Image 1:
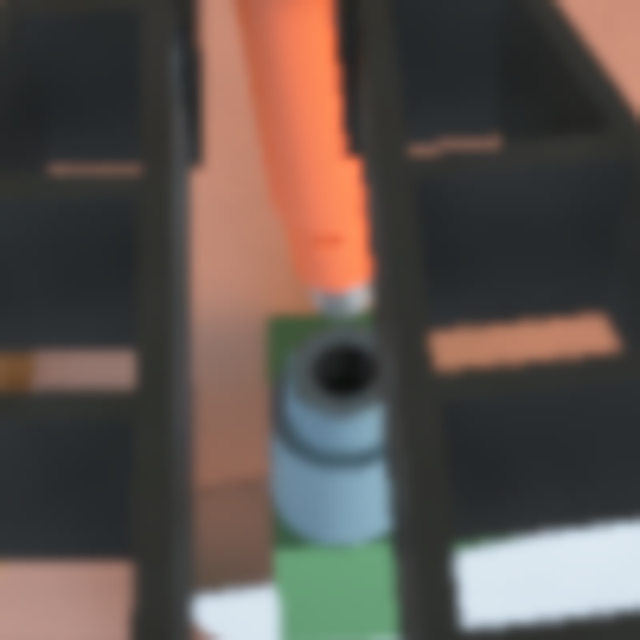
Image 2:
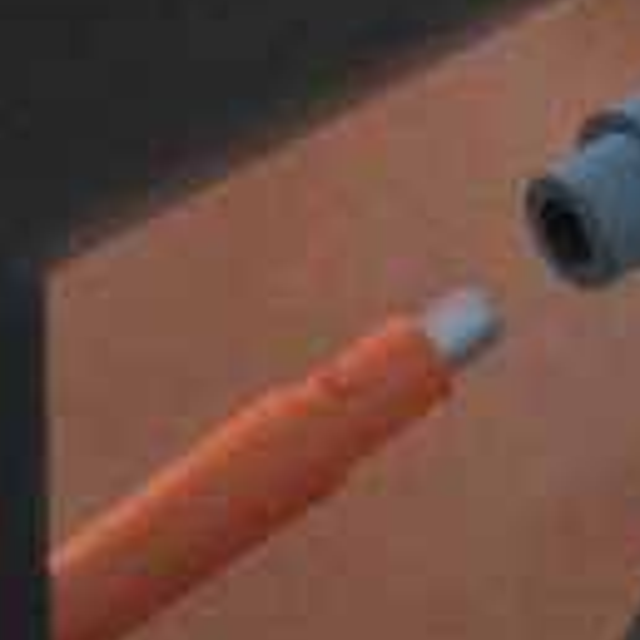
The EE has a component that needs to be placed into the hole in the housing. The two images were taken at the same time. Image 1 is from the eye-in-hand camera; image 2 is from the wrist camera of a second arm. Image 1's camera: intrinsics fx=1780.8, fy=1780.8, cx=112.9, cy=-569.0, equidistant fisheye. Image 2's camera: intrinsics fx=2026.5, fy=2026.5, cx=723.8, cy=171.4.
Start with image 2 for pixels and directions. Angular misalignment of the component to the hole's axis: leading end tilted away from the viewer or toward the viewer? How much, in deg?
3 deg away
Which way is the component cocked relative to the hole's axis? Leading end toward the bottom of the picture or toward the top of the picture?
Up
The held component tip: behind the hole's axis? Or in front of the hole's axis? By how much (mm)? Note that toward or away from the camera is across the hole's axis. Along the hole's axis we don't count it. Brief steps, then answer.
Image 2: leading end at (480, 315), hole at (565, 233)
Image 1: leading end at (342, 293), hole at (344, 370)
Let g be the gap along the axis, d the offset away from image 2's camera, and s the offset downward in image 2
s ≈ 2.3 mm
In image 2 it looks 8.7 mm out along the axis: 0.86 g + 0.51 d = 8.7
In image 1 it looks -0.2 mm across the axis (right is positive): 0.59 d - 0.8 s = -0.2
Solving: g = 8.5 mm, d = 2.8 mm
Answer: 2.8 mm behind
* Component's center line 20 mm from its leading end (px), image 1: (317, 172)
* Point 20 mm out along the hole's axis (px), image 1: (344, 263)
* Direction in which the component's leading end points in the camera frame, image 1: [0.19, 0.84, 0.50]
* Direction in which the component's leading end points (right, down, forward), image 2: [0.64, -0.46, 0.61]
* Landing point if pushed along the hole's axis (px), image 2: (564, 268)
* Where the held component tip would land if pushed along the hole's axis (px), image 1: (342, 337)
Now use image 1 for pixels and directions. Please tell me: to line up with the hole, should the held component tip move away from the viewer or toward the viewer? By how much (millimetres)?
3.6 mm toward
